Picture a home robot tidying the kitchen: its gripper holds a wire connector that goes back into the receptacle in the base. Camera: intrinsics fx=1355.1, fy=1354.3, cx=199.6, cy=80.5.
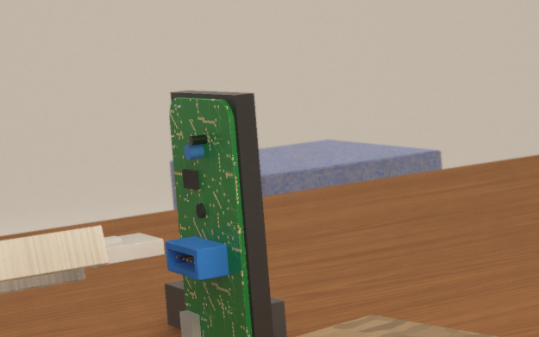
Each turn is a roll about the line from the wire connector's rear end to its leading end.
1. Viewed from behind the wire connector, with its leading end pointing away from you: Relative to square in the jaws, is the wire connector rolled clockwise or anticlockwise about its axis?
clockwise
